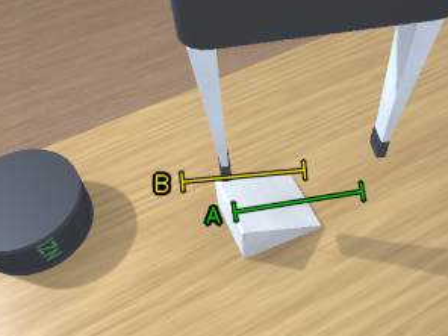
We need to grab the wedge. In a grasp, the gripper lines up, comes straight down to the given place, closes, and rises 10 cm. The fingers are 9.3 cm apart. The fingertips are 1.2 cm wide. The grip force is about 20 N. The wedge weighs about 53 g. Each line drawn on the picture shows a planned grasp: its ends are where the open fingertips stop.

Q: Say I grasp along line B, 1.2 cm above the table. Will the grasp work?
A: No
